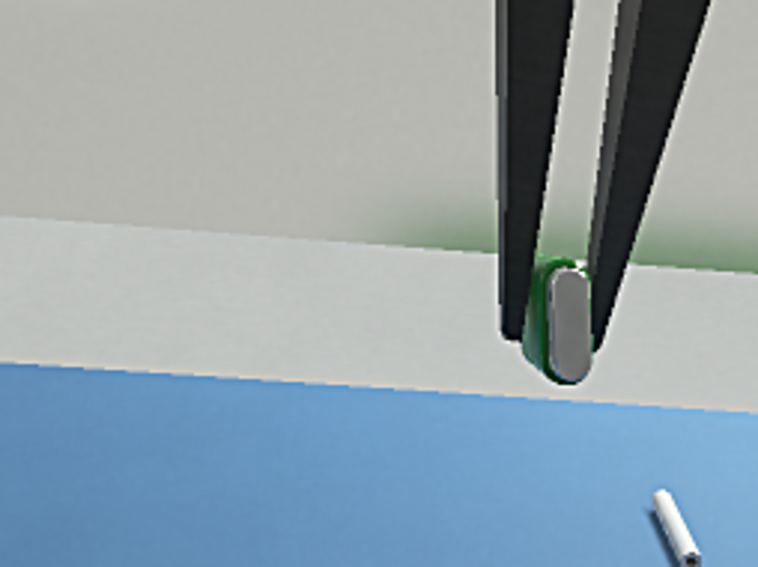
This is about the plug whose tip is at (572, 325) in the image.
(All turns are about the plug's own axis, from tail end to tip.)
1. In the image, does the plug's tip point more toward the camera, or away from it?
toward
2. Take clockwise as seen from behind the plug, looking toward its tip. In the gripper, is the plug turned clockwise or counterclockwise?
clockwise
